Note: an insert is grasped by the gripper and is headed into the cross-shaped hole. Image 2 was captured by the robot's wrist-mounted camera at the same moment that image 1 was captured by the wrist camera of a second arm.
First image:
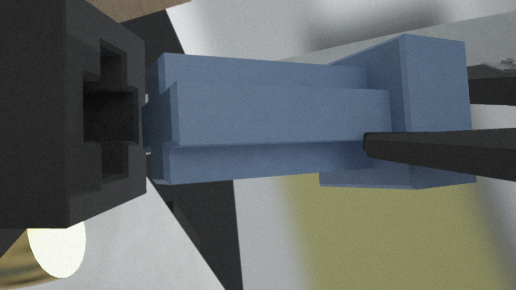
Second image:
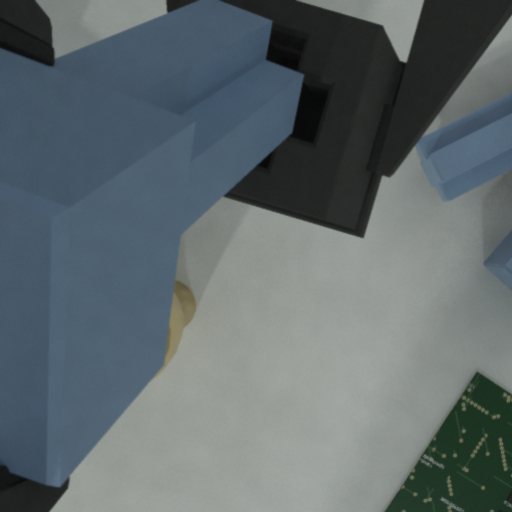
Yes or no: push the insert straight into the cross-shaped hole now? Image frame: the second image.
No. Swing the insert's rear end 8 degrees to the right and 30 degrees toward the top of the picture, pivoting on its tip. Roll it 5 degrees anticlockwise, as seen from its rear end. Shift the insert 1.6 mm to the right and 1.2 mm toward the bottom of the picture. Then guide it straight in.
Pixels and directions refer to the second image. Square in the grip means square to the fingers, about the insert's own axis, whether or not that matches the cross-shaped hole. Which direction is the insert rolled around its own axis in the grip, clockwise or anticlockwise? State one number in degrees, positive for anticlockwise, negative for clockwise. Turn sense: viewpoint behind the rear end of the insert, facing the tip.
-26
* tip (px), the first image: (154, 121)
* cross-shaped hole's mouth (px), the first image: (115, 113)
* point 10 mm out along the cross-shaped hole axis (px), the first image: (160, 113)
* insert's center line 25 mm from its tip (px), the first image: (256, 121)
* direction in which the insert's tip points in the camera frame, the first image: [-0.88, 0.03, -0.47]
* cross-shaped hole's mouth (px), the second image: (256, 94)
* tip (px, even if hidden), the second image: (232, 77)
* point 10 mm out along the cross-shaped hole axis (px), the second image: (239, 81)
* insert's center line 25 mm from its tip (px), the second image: (165, 119)
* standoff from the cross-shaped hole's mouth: 8.9 mm
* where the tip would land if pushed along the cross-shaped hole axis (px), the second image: (248, 88)
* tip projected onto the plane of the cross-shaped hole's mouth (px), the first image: (114, 122)
